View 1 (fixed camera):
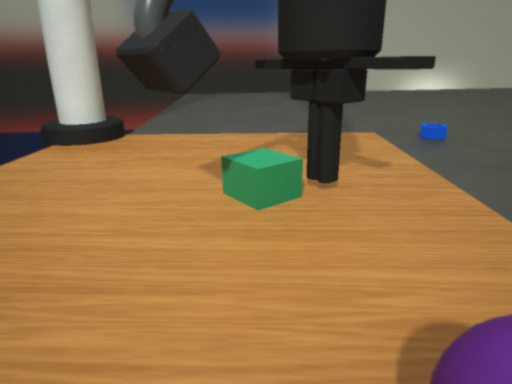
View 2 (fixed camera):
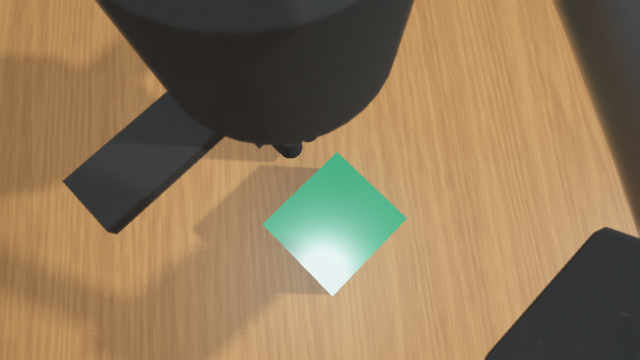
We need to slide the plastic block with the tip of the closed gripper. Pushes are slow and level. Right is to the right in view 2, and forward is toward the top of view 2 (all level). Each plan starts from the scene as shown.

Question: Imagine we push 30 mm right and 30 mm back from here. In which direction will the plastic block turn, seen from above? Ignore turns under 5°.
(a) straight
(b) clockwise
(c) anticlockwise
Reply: b

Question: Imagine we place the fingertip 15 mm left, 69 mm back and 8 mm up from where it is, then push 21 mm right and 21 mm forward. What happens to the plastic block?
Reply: It slides along with almost no turn.

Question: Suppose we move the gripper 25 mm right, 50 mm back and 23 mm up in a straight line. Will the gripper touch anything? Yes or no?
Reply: Yes

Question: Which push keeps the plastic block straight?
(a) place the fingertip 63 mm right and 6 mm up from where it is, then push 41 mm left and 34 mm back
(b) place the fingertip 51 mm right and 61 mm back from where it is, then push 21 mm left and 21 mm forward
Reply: (a)

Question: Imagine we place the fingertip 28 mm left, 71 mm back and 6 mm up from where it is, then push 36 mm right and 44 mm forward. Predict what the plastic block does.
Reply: It slides, and turns clockwise by about 50° (seen from above).

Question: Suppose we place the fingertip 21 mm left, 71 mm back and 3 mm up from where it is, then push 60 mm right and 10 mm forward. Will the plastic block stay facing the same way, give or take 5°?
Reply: No

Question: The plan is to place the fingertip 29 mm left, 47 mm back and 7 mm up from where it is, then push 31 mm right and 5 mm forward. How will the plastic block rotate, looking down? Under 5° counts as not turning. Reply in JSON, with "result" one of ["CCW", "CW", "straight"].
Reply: {"result": "CW"}

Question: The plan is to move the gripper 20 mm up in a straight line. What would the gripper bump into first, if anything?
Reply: Nothing
